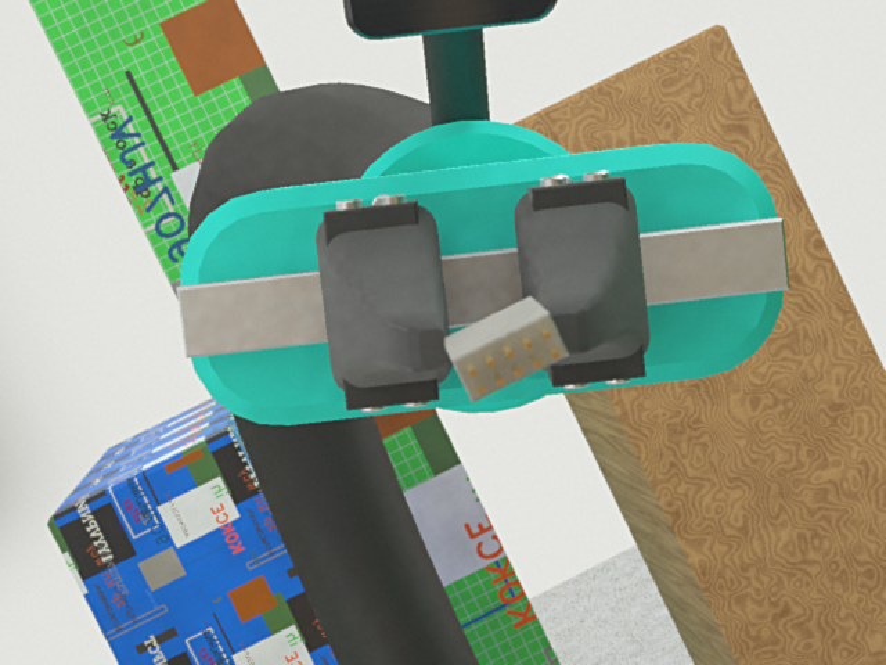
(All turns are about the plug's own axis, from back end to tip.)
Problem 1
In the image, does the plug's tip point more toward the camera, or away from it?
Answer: Toward
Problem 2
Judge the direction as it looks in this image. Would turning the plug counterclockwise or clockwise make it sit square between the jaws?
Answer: Clockwise
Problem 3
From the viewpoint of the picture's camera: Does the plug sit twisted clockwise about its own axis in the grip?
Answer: No
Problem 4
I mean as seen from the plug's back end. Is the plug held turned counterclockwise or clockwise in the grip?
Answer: Clockwise
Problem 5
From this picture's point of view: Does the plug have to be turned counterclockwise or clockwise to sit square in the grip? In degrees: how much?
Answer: Clockwise, 19.3°
